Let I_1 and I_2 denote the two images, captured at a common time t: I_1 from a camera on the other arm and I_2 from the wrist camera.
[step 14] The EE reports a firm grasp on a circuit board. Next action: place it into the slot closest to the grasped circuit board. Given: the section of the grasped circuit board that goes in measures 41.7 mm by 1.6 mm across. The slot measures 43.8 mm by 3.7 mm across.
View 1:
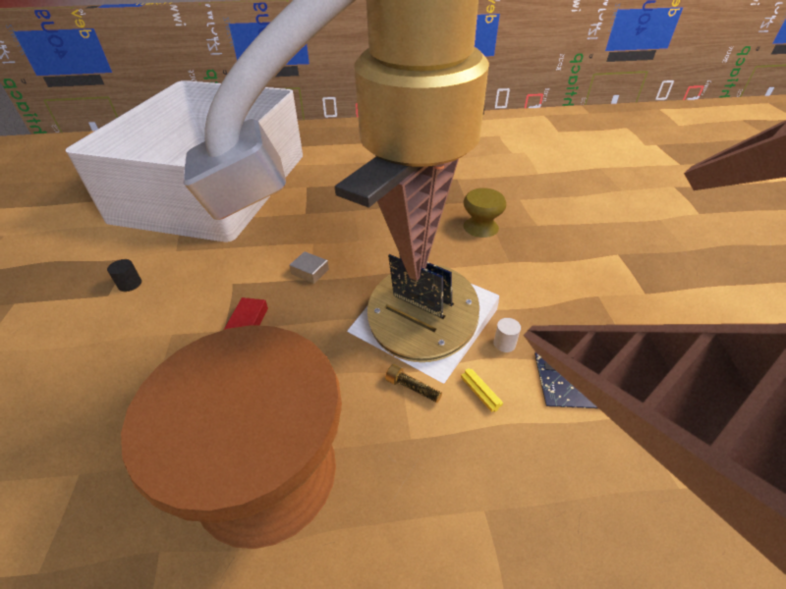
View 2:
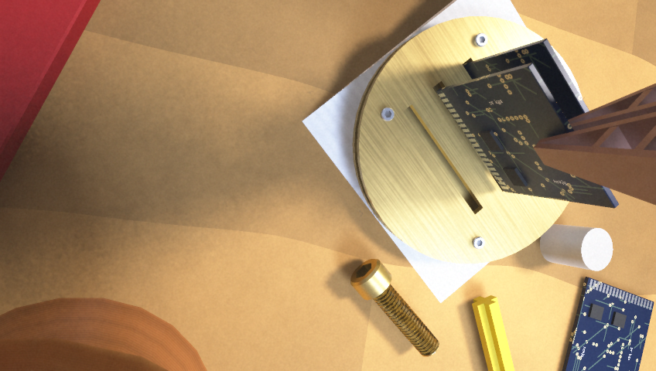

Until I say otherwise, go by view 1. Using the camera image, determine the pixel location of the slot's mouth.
[418, 305]
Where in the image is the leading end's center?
[417, 305]
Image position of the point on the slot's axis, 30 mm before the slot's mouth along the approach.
[415, 280]
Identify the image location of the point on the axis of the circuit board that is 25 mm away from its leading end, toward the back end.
[416, 283]
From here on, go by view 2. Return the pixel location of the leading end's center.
[472, 141]
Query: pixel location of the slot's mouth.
[472, 137]
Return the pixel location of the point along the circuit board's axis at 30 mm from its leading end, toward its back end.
[535, 139]
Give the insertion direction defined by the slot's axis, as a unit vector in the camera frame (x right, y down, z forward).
[-0.18, -0.12, 0.98]
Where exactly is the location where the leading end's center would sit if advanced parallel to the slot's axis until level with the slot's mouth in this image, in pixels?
[469, 141]
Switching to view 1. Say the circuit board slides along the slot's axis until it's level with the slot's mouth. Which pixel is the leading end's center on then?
[417, 307]
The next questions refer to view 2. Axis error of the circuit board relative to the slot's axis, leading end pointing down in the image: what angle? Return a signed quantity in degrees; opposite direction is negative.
2
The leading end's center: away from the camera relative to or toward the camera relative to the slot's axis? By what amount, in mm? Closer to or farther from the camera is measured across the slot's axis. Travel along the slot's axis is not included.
Toward, 1 mm
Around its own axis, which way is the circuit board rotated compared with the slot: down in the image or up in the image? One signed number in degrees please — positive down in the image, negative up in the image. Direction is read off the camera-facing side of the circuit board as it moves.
0
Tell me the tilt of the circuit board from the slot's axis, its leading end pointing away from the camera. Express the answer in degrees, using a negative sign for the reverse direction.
-3
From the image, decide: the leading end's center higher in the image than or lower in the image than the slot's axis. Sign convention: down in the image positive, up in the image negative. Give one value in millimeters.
1
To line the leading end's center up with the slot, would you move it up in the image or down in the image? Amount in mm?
Up, 1 mm
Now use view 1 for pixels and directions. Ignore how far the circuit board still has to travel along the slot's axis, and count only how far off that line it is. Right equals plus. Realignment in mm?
1 mm
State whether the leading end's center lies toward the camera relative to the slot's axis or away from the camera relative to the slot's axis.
Toward
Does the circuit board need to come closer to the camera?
No.
